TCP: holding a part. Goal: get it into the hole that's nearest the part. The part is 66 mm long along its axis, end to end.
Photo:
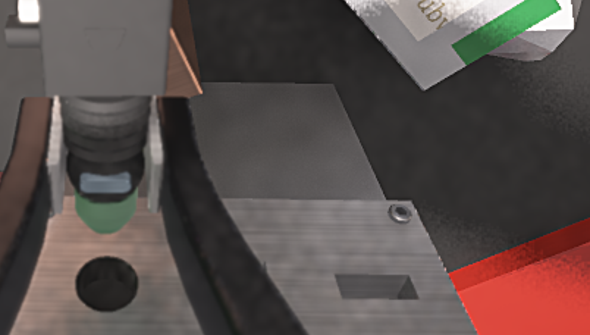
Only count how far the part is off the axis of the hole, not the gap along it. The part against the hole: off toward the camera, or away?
away
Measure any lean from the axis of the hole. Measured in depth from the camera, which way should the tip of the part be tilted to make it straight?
Away from the camera
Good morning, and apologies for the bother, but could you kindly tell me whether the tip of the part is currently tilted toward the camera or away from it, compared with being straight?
Toward
